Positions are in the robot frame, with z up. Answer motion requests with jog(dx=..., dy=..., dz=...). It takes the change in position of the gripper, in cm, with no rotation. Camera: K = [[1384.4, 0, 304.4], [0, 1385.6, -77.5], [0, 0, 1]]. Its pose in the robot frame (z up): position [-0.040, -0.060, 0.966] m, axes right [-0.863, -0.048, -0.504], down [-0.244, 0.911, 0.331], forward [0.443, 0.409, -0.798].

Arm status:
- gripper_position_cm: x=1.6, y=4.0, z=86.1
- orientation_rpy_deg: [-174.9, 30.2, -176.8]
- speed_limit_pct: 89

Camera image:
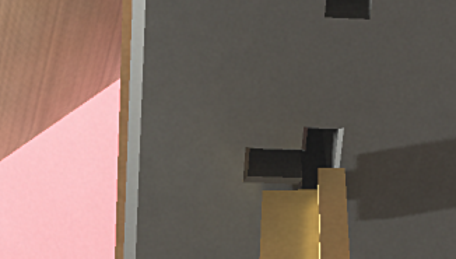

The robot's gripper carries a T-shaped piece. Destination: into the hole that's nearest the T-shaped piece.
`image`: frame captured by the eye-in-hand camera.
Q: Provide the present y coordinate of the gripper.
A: 4.0 cm
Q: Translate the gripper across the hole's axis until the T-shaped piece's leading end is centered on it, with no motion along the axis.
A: jog(dx=0.1, dy=-0.4, dz=0.1)
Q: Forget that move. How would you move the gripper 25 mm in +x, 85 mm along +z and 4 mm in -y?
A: jog(dx=2.5, dy=-0.4, dz=8.5)
